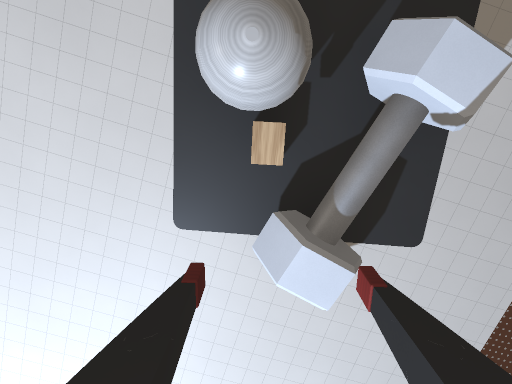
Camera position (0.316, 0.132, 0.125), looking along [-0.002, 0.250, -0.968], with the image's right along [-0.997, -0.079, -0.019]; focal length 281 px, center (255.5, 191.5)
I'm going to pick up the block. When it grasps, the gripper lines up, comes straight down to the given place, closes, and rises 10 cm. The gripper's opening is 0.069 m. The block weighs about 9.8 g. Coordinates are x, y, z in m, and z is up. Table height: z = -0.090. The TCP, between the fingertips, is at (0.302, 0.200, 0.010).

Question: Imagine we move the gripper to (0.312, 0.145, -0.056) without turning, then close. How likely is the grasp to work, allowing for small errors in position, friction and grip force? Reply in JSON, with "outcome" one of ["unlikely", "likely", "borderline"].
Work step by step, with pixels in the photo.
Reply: Open fingertips: (212, 141) and (320, 142)
Their height above the table: 0.034 m
Way in: clear.
Between the pads: nothing. They close 0.006 m short of it.
Answer: {"outcome": "unlikely"}

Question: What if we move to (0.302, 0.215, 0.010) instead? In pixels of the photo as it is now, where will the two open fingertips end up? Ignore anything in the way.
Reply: (204, 302) and (351, 305)
